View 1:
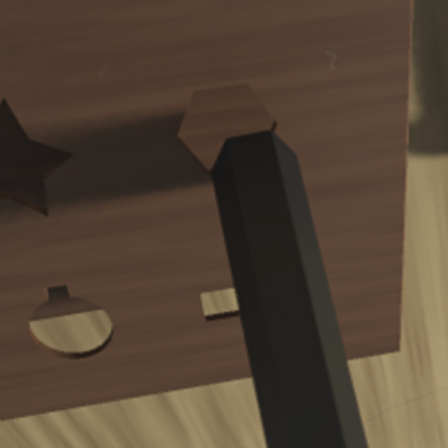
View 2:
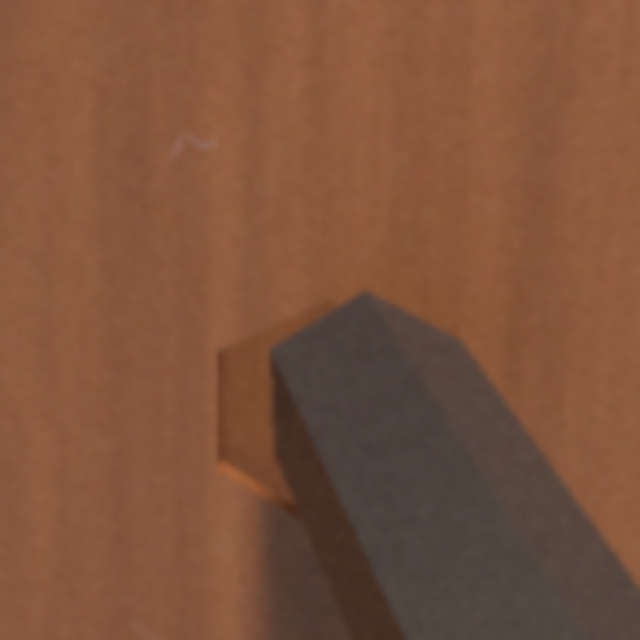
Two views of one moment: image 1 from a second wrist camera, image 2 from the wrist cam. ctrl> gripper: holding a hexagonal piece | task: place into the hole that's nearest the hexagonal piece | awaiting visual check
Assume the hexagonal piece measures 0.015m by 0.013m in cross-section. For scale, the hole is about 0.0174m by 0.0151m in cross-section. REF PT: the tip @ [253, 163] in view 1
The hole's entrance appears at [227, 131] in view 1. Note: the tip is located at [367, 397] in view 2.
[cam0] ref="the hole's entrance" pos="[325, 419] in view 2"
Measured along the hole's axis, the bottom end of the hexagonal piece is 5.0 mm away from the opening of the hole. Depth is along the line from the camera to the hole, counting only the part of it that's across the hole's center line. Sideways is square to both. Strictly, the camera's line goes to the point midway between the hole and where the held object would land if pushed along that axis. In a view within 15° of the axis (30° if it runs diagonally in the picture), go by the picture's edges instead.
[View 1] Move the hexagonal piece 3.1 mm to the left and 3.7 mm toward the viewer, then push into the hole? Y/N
No. Tilt the hexagonal piece's back end 15° toward the viewer, pivoting on its tip. Twist it 3° clockwise, as seen from its back end. Then make that move, and guide it straight in.
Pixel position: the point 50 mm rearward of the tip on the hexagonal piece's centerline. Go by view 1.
[311, 421]
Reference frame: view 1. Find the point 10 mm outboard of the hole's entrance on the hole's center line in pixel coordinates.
[235, 164]
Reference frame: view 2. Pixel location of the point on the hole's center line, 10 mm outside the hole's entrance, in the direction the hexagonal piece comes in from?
[309, 463]
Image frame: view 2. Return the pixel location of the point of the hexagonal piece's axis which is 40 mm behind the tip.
[492, 618]
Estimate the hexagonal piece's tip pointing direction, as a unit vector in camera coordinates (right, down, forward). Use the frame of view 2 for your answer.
[-0.32, -0.41, 0.86]
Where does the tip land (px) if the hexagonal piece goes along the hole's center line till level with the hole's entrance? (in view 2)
[374, 376]
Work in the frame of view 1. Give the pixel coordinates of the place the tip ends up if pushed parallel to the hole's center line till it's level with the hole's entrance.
[249, 147]
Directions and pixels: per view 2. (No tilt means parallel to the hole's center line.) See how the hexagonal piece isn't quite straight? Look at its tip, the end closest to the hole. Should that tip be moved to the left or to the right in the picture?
Right
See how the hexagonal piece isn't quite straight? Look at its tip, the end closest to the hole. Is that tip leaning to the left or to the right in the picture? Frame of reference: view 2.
Left
